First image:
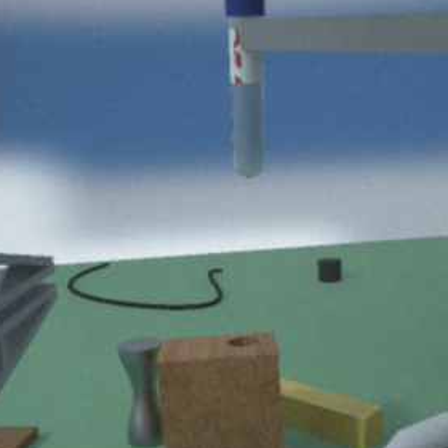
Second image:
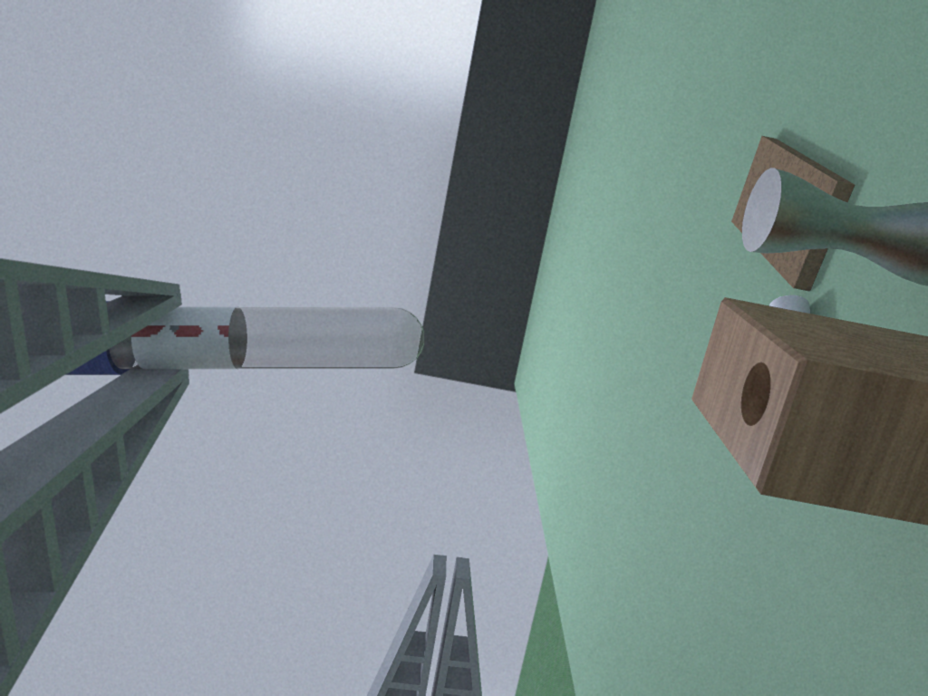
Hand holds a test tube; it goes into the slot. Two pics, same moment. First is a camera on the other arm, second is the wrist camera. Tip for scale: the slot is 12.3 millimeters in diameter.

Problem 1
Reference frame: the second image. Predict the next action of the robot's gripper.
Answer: Tilt the test tube's back end 11° toward the top of the picture, pivoting on its leading end. Move the test tube 1.2 mm toward the top of the picture and 6.1 mm away from the viewer. Then slide it straight in.
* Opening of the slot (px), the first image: (243, 341)
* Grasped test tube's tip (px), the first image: (249, 176)
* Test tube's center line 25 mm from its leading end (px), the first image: (247, 106)
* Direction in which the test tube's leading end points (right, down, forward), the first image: [0.01, 0.92, 0.40]
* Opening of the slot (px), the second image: (755, 393)
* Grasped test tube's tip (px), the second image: (423, 338)
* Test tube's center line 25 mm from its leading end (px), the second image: (284, 338)
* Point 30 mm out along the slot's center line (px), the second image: (600, 364)
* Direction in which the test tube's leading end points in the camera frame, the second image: [1.00, 0.00, 0.00]
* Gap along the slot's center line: 63.6 mm
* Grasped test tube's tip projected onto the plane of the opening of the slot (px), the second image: (768, 402)
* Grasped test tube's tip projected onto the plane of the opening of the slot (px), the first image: (258, 340)
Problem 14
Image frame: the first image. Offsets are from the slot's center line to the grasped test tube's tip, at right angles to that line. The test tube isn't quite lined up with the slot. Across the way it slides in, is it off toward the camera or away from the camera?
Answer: away
